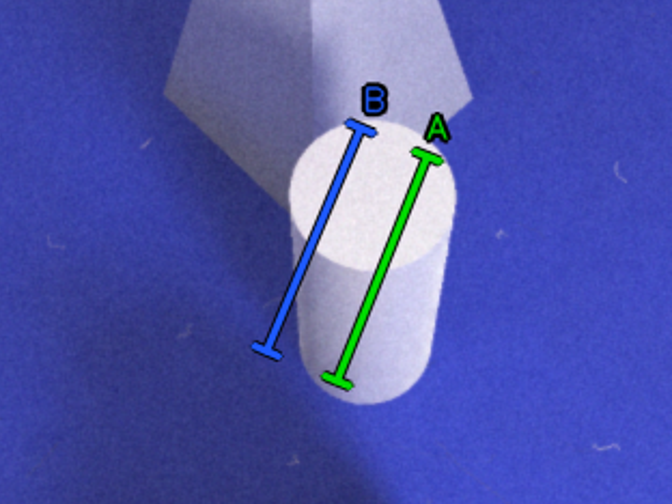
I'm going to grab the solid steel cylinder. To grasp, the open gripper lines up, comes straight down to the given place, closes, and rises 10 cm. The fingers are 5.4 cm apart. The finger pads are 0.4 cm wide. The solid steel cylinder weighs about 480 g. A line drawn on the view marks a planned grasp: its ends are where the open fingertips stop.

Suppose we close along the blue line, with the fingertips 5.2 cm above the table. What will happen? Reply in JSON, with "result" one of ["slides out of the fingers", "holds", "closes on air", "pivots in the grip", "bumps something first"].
{"result": "slides out of the fingers"}
